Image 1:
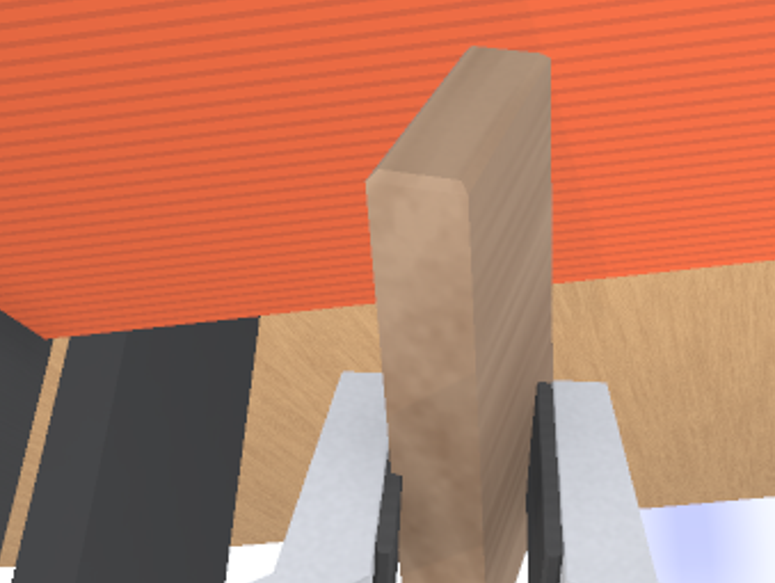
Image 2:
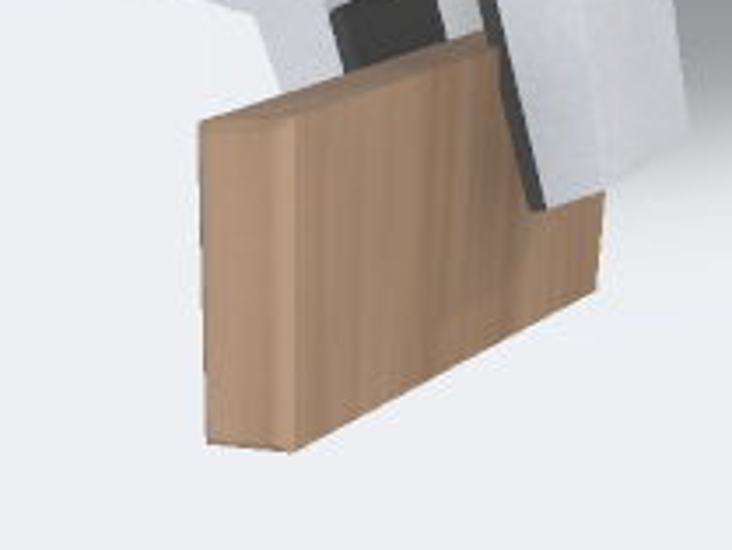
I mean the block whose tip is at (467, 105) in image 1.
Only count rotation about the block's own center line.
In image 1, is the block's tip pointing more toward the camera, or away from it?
toward
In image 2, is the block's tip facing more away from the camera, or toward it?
toward
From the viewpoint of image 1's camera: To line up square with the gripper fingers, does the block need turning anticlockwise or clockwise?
anticlockwise
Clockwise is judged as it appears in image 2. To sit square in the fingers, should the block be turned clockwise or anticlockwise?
anticlockwise
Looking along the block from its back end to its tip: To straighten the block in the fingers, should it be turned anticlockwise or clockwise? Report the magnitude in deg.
17 degrees clockwise
